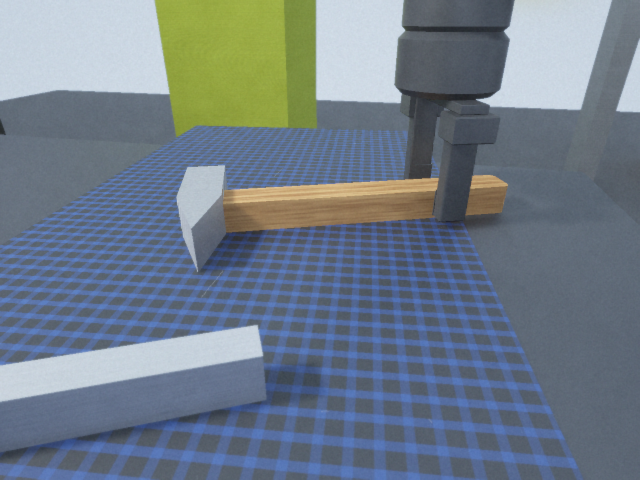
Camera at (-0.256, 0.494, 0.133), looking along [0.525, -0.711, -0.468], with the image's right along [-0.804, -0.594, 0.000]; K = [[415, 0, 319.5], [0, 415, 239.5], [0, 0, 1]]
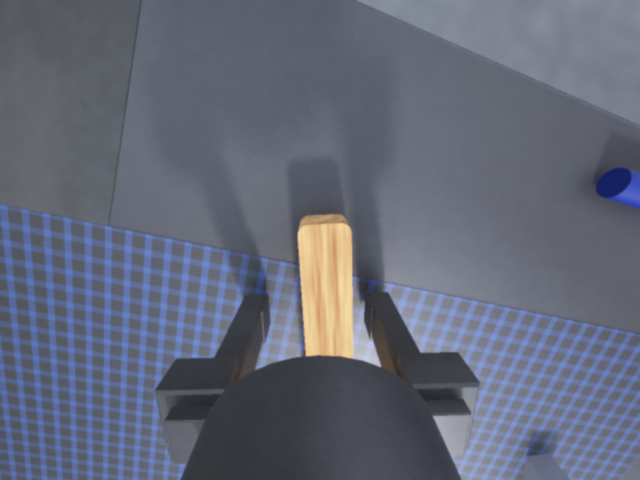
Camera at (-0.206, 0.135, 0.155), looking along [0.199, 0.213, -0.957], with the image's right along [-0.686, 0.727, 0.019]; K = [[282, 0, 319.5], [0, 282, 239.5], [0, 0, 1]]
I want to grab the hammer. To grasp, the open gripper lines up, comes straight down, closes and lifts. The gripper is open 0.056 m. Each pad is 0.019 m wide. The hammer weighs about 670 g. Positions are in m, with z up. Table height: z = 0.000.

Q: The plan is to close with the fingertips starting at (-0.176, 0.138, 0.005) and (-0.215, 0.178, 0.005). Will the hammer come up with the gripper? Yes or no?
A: No
